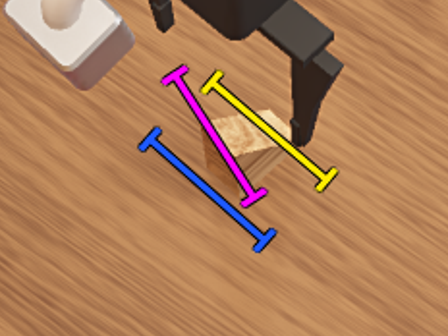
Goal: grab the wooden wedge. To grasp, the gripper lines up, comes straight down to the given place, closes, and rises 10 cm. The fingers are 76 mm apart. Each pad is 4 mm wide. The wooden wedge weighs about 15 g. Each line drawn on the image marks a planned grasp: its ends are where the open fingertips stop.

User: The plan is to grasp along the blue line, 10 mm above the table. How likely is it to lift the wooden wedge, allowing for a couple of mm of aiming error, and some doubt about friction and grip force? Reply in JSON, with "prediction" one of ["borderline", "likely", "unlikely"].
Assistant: {"prediction": "unlikely"}
